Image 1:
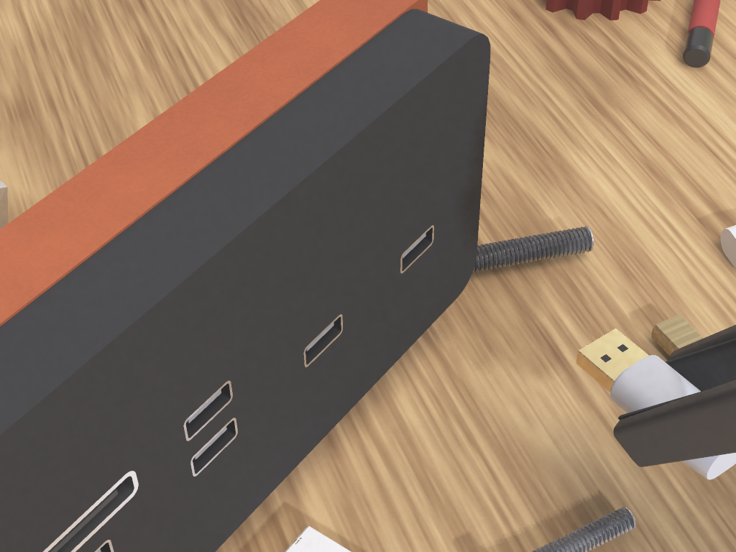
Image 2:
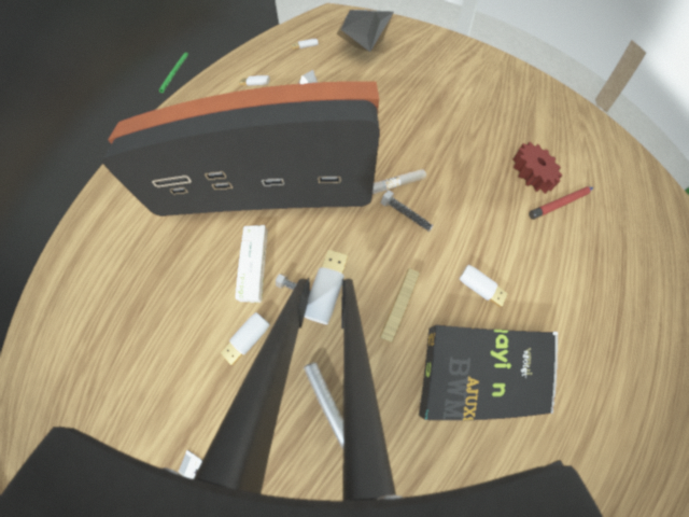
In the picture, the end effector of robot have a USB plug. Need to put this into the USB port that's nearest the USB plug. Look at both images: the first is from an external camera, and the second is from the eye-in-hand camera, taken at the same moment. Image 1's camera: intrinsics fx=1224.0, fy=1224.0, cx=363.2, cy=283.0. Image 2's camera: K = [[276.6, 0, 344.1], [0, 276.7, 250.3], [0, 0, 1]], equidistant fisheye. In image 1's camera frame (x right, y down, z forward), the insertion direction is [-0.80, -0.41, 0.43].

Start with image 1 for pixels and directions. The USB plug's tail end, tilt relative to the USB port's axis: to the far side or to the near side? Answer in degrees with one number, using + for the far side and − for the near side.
-12
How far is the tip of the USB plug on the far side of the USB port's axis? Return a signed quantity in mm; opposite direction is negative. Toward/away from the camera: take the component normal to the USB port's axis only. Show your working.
Image 1: leading end at (595, 345), USB port at (417, 249)
Image 2: leading end at (338, 253), USB port at (329, 179)
Let g be the gap along the axis, d the offset away from image 1's camera, and s the offset downward in image 1
s ≈ 2.0 mm
In image 1 it looks 46.6 mm out along the axis: 0.91 g + 0.41 d = 46.6
In image 2 it looks 5.8 mm across the axis (right is positive): 0.72 d - 0.7 s = 5.8
Solving: g = 46.7 mm, d = 10.0 mm
So: 10.0
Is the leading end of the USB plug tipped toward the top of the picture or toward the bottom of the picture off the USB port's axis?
Up
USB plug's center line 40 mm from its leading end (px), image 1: (728, 456)
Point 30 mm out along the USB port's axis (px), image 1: (525, 301)
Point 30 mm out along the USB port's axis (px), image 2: (328, 221)
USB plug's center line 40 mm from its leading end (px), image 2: (315, 319)
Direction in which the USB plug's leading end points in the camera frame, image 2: [0.29, -0.88, 0.38]
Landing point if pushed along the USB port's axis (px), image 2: (338, 187)
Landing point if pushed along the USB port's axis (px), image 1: (428, 263)
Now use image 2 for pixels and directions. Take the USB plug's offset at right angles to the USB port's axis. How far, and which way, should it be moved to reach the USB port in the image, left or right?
5.6 mm left
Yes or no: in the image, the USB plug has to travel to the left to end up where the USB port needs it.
Yes
